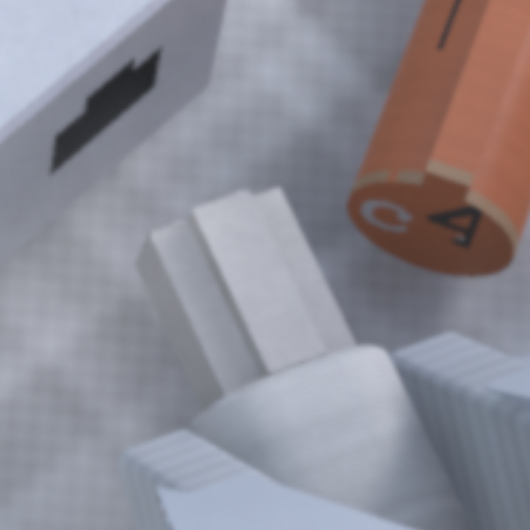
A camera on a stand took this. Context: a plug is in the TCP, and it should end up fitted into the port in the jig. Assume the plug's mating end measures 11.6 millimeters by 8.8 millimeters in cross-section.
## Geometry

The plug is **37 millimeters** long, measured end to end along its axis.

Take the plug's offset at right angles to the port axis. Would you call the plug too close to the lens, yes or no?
No
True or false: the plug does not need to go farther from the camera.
True
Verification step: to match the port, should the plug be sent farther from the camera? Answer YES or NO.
NO
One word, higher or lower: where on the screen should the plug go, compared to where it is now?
higher
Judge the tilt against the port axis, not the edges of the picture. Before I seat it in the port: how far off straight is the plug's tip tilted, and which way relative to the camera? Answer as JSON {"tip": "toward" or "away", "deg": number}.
{"tip": "away", "deg": 3}
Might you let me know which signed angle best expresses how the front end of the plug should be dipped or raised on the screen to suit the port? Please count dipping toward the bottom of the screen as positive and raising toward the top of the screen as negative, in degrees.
+21°
